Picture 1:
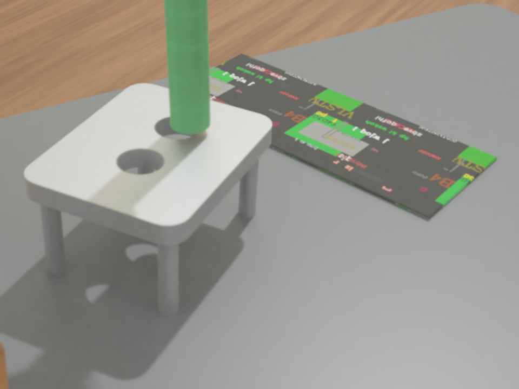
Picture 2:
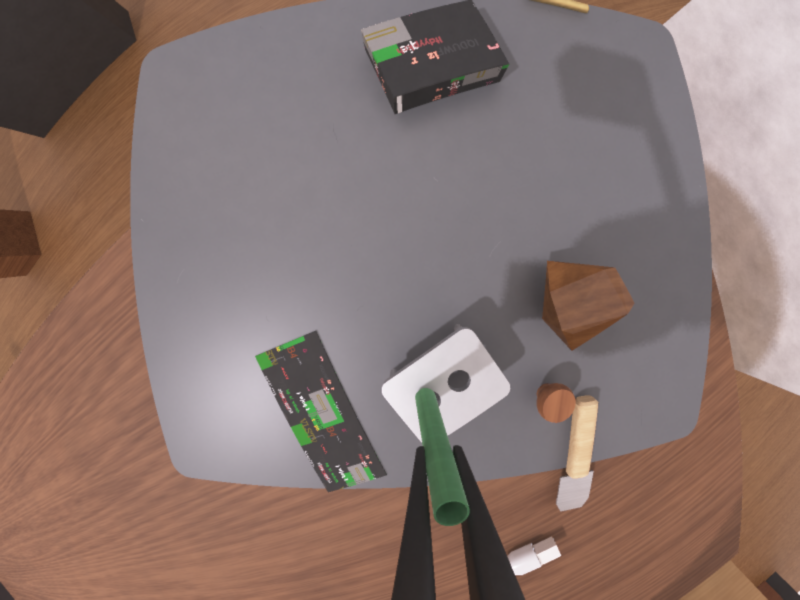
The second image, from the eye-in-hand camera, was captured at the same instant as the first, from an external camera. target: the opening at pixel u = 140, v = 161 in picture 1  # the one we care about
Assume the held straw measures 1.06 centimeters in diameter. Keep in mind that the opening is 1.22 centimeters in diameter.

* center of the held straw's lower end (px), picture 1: (190, 123)
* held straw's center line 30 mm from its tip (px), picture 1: (186, 17)
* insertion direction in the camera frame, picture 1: [-0.05, 0.82, 0.57]
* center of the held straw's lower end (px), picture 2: (425, 397)
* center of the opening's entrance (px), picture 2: (459, 381)
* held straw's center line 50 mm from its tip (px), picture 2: (436, 445)
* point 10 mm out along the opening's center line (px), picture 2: (462, 387)
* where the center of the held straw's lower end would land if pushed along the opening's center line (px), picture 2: (425, 395)
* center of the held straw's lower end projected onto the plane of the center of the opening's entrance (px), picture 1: (190, 131)
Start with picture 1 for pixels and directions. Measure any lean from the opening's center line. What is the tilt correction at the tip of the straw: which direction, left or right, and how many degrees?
Left, 2.5°
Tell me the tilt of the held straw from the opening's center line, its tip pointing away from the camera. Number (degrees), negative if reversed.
0.2
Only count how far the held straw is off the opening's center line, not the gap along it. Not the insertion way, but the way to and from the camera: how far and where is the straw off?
14.4 mm too far from the camera
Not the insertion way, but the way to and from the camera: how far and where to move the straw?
14.4 mm closer to the camera
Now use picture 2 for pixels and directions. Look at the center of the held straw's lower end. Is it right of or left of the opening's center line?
left
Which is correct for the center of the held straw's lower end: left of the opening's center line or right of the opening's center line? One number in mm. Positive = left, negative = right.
19.1
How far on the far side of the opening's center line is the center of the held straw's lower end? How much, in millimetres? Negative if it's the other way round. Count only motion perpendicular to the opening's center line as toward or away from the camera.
3.0
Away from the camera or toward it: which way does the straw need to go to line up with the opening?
toward
